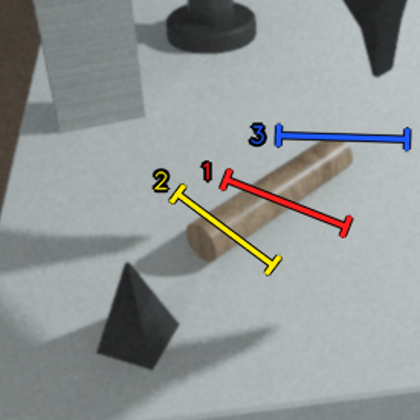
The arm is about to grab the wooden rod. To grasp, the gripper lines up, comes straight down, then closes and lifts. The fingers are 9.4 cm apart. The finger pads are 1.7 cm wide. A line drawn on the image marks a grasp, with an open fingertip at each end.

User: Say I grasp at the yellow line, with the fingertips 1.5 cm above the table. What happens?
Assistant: It's held firmly, and lifts cleanly.
